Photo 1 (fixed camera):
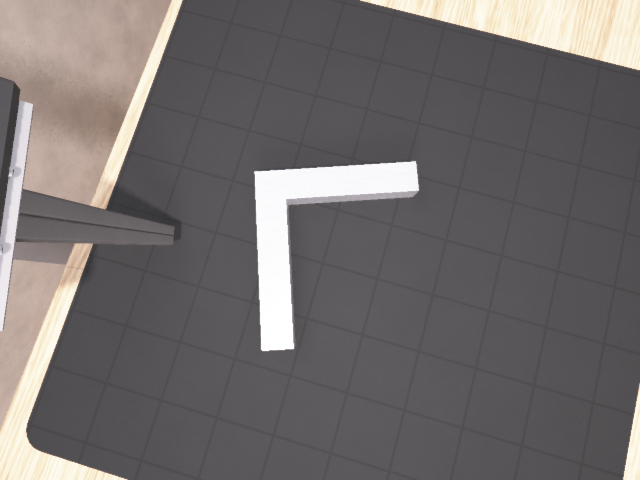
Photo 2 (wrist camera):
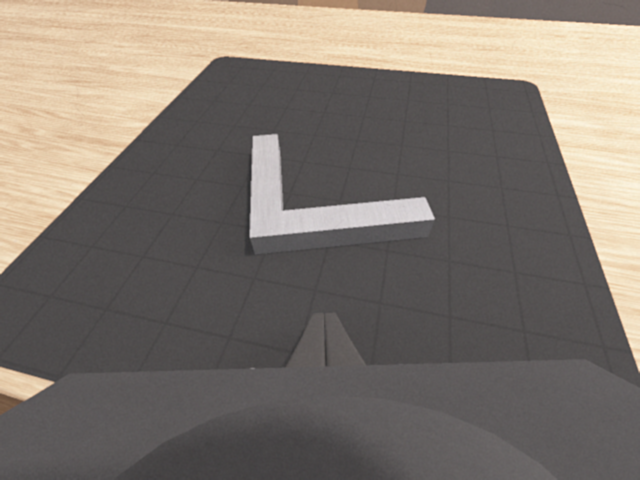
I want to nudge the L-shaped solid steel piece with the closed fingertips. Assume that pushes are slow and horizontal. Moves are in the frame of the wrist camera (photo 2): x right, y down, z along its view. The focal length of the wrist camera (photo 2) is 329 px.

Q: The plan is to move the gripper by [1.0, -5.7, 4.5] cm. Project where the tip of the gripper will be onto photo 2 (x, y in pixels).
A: [339, 211]

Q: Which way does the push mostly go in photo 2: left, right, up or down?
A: up

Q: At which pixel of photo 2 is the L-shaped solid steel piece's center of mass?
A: [306, 203]

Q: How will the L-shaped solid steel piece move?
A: It slides, and turns counterclockwise by about 10° (seen from above).
